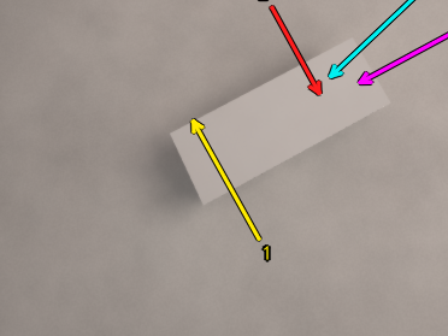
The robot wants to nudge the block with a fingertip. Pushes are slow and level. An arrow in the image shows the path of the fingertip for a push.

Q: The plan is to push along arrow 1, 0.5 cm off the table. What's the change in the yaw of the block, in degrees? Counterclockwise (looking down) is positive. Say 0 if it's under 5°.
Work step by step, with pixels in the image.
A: The push goes from (259, 239) to (193, 121).
In the image, it goes mostly up.
The center of mass is at (282, 121).
The push's line passes left of the center of mass.
Pushing up, left of the center of mass, turns it clockwise.
Answer: -47
